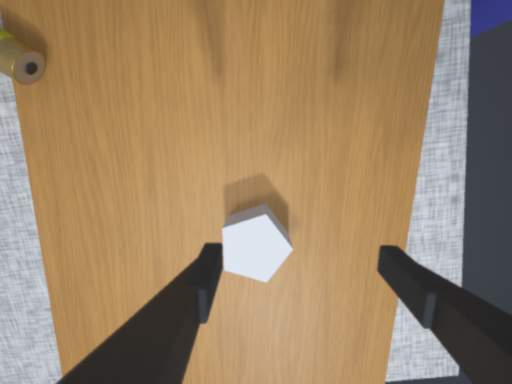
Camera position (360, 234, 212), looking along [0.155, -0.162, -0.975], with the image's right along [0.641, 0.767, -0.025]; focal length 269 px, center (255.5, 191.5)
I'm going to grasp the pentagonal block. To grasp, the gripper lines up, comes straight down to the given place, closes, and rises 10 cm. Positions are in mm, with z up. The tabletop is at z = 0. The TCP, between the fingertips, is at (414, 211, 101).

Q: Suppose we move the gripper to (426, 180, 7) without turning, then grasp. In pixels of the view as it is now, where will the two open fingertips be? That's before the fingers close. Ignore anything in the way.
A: (220, 237) and (305, 238)

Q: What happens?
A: It's held firmly, and lifts cleanly.
